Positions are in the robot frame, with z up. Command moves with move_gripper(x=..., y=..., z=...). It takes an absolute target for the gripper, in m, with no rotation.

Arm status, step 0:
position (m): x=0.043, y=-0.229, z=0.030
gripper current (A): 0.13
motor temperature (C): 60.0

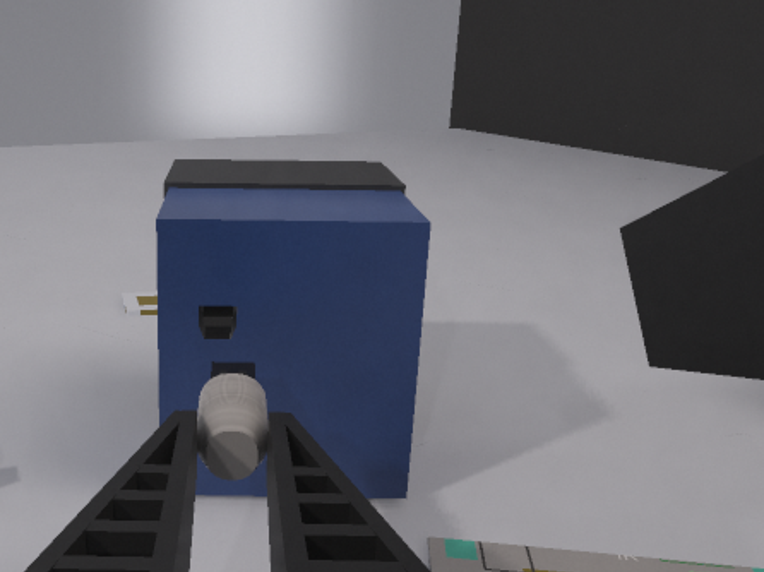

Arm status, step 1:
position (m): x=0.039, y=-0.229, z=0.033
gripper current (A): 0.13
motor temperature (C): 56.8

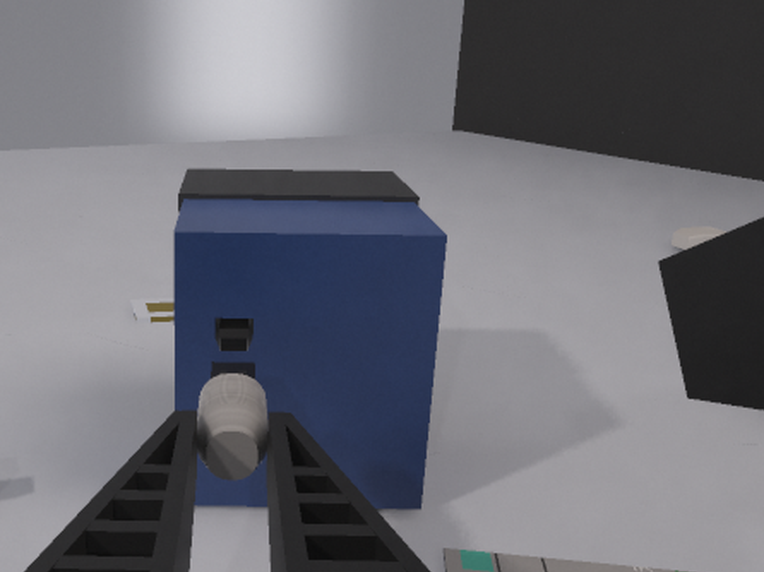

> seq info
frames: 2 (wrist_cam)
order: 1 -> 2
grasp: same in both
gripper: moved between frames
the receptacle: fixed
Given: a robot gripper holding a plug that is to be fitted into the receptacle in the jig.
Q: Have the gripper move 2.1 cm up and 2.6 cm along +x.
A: move_gripper(x=0.065, y=-0.229, z=0.054)
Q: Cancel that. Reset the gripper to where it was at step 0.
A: move_gripper(x=0.043, y=-0.229, z=0.030)
